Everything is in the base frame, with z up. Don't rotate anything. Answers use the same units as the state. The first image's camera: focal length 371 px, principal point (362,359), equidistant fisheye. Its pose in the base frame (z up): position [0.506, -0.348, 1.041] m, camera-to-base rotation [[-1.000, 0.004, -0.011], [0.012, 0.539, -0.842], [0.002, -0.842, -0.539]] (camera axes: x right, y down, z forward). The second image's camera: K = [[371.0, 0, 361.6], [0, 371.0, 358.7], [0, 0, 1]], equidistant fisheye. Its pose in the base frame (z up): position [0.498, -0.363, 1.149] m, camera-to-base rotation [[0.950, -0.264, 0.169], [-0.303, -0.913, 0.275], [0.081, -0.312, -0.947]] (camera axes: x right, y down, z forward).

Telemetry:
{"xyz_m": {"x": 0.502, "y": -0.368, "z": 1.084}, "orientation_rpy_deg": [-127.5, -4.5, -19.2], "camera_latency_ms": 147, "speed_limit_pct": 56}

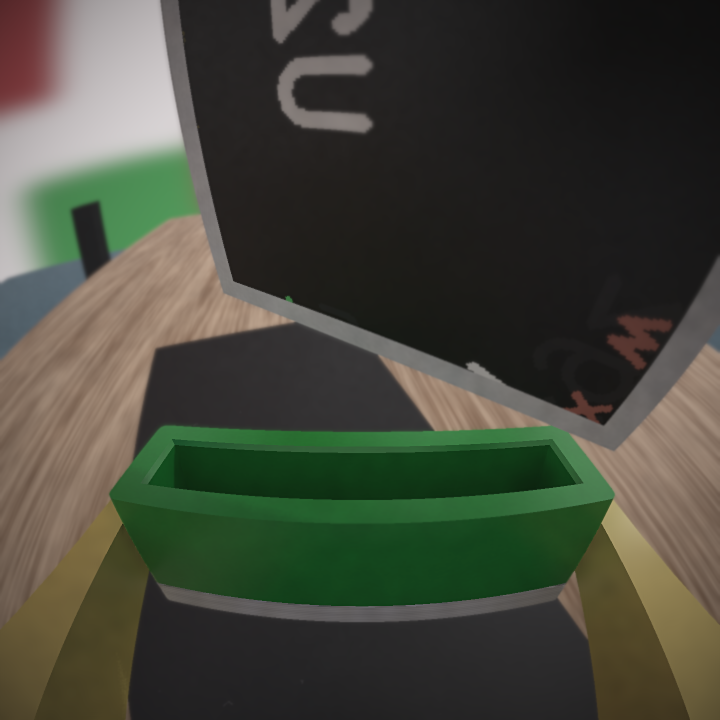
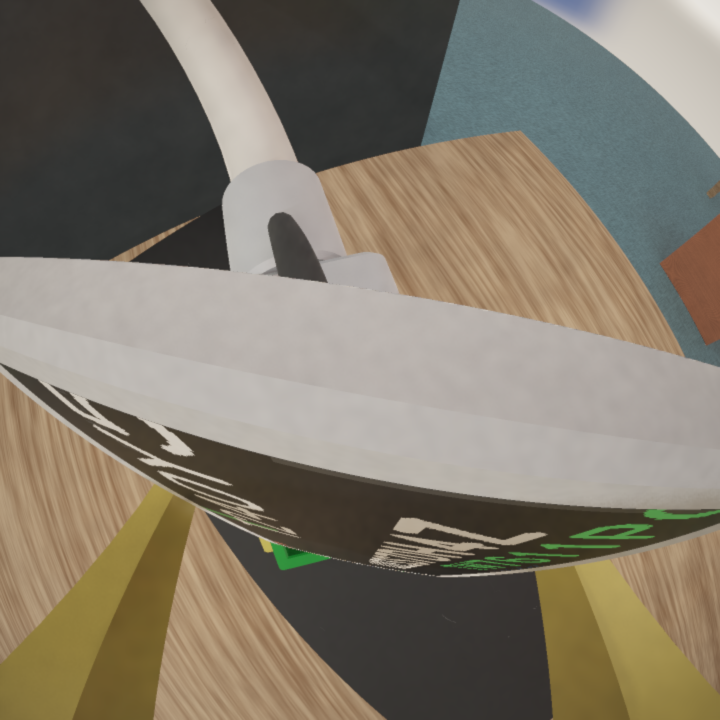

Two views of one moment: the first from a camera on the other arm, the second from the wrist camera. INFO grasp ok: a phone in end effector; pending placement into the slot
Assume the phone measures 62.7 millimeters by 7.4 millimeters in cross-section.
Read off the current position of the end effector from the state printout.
{"x": 0.502, "y": -0.368, "z": 1.084}
